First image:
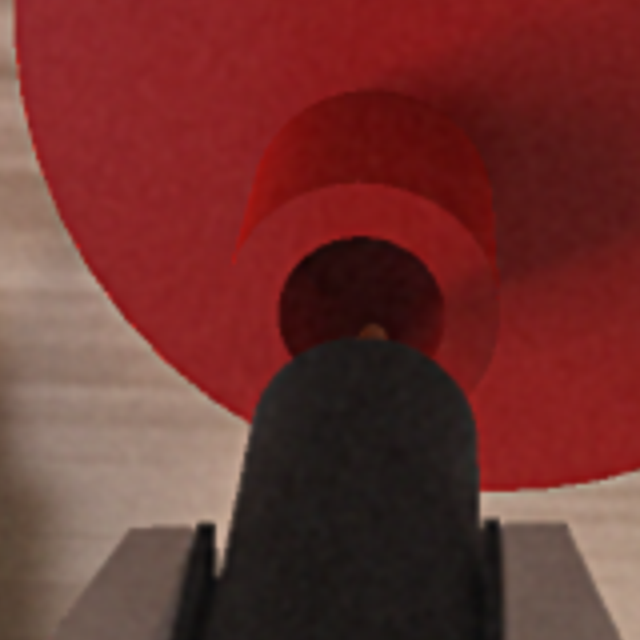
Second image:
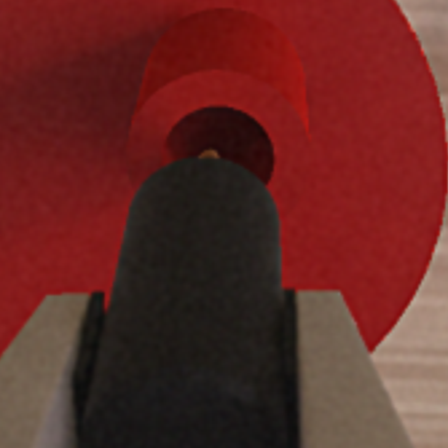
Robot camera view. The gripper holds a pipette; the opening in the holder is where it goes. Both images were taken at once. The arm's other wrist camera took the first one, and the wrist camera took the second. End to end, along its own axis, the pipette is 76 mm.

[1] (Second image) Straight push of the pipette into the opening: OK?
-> Yes. It's lined up and straight, so push it straight in.
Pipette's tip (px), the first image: [373, 335]
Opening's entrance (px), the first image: [361, 316]
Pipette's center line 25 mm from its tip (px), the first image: [363, 447]
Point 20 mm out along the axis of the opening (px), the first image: [353, 401]
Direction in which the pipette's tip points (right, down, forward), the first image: [0.01, -0.45, 0.90]
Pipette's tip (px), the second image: [209, 156]
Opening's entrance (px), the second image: [218, 159]
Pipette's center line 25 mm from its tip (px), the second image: [203, 230]
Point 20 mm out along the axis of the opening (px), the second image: [213, 216]
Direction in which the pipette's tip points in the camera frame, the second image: [0.01, -0.45, 0.90]
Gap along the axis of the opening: 2.0 mm
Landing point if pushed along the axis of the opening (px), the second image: [210, 151]
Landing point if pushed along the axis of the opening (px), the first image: [373, 327]
